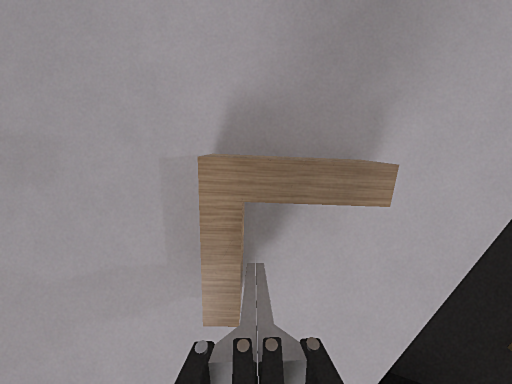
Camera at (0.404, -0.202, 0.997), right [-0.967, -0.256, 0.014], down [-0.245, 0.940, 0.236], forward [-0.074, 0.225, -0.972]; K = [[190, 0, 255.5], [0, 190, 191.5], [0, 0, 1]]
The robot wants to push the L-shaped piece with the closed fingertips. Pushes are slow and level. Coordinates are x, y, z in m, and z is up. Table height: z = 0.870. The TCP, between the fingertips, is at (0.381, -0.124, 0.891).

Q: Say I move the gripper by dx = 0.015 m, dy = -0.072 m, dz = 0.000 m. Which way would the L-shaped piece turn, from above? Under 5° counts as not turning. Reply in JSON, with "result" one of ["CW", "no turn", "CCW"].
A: {"result": "no turn"}
